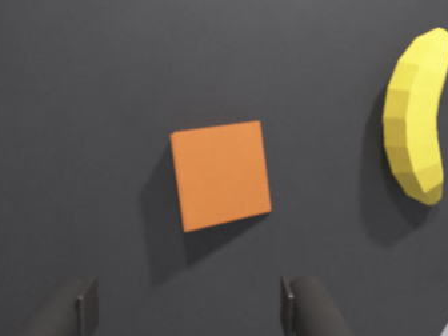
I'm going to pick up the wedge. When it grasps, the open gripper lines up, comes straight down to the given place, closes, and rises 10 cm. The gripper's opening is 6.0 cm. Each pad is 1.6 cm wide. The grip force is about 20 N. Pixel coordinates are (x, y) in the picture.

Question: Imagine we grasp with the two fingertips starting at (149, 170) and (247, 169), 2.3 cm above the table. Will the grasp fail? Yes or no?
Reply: Yes
